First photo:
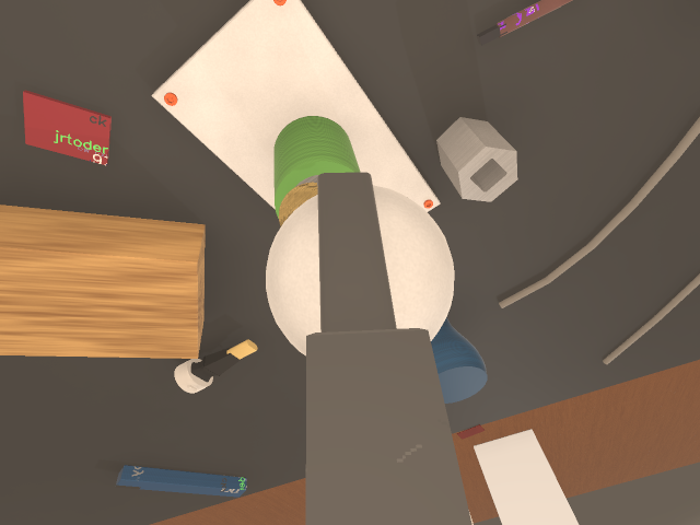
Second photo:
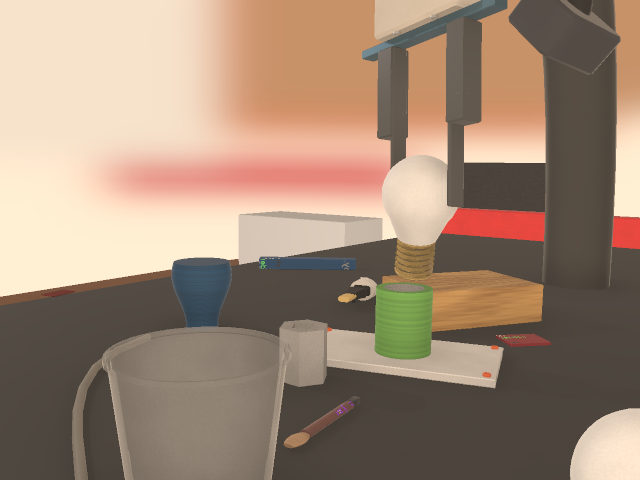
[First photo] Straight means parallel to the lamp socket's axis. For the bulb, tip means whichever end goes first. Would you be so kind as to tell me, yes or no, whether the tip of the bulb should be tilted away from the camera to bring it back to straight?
No

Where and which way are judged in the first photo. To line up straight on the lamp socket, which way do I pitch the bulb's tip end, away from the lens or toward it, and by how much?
Toward the lens, 15°

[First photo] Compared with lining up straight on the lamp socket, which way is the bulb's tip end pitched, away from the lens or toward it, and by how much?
Away from the lens, 15°

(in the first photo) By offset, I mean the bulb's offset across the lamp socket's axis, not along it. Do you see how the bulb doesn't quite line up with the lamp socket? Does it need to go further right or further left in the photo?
It needs to go further right.

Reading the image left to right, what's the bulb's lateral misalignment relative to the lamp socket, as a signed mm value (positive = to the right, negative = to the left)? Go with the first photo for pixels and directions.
-5 mm

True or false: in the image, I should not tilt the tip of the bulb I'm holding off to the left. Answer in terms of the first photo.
True

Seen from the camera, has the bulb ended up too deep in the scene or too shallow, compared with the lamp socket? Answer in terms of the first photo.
Too shallow

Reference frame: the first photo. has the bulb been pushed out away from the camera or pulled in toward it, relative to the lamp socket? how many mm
pulled in toward the camera, 3 mm
